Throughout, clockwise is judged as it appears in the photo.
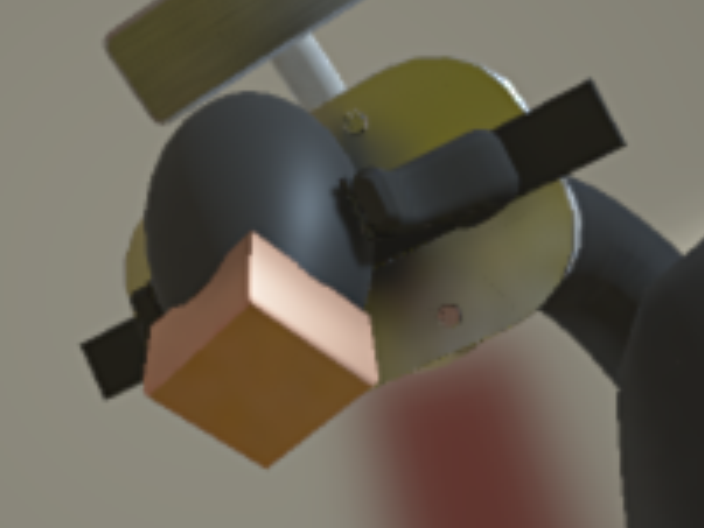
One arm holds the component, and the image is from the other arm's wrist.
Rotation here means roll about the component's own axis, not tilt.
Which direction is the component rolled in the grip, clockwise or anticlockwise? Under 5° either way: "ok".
Anticlockwise
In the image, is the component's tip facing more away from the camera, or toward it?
Toward
